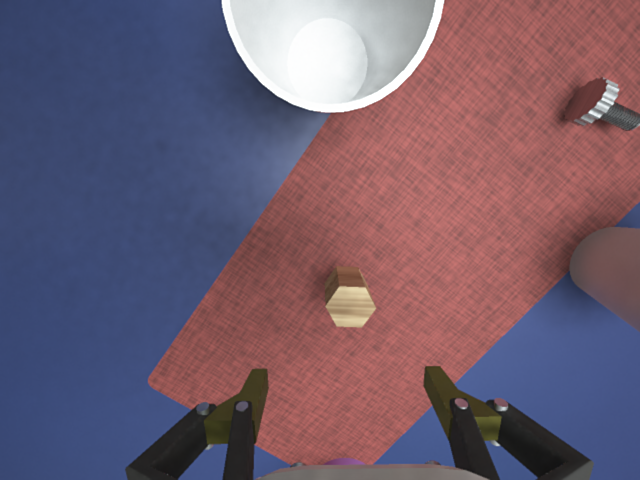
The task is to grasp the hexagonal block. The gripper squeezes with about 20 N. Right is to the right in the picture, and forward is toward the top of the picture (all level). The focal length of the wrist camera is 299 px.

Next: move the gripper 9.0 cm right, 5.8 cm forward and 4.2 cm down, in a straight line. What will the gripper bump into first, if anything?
Nothing
